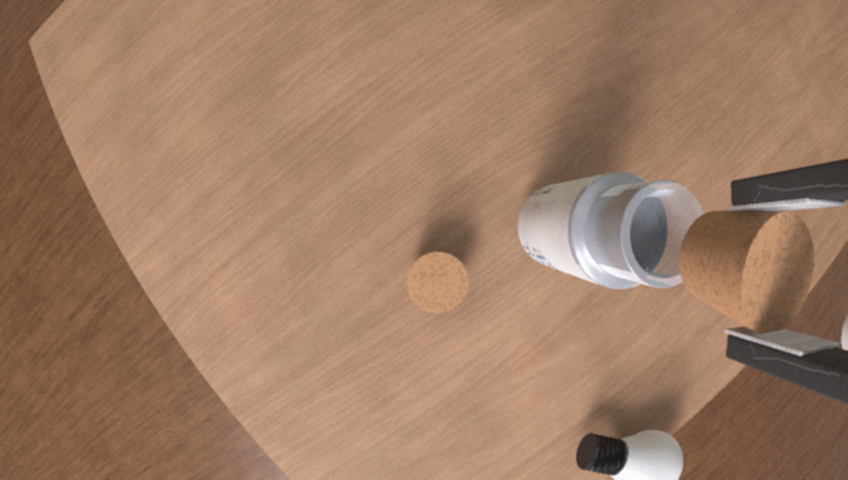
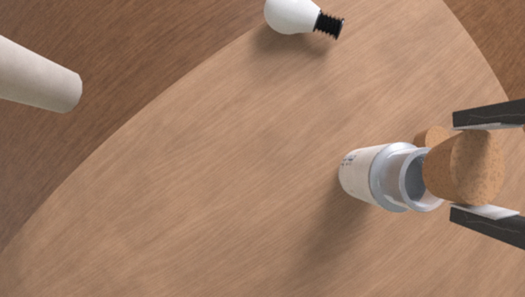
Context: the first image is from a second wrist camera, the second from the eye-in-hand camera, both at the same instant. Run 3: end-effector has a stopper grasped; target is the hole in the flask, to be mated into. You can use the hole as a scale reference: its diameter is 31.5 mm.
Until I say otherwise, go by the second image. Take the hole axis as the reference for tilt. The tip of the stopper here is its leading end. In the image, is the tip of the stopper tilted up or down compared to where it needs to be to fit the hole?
down
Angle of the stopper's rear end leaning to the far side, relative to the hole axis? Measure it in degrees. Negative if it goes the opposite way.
-4
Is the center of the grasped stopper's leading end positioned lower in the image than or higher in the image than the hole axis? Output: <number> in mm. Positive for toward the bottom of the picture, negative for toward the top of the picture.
-5
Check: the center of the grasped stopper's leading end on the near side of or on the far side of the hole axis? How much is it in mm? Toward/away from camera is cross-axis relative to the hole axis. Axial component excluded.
Near side, 4 mm
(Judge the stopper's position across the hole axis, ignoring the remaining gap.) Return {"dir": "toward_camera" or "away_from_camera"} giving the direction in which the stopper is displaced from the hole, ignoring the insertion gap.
{"dir": "toward_camera"}
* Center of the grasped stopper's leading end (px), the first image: (711, 255)
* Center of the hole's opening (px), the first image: (667, 234)
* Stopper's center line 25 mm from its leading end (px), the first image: (768, 271)
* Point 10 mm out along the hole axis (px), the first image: (682, 235)
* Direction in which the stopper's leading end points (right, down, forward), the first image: [-0.09, -0.14, 0.99]
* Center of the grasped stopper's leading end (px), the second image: (444, 171)
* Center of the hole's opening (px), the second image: (426, 180)
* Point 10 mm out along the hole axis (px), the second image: (435, 180)
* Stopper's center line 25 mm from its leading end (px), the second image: (473, 167)
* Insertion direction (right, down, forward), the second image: [0.03, 0.05, 1.00]
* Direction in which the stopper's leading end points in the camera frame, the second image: [0.09, 0.14, 0.99]
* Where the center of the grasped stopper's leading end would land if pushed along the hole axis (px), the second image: (422, 170)
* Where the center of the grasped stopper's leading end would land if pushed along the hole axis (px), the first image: (673, 250)
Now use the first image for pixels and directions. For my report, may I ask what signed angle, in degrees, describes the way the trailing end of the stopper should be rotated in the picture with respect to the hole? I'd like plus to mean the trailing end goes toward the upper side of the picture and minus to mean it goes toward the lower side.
+5°
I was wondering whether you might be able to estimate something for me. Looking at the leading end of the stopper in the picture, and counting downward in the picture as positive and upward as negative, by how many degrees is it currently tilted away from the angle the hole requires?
-5°
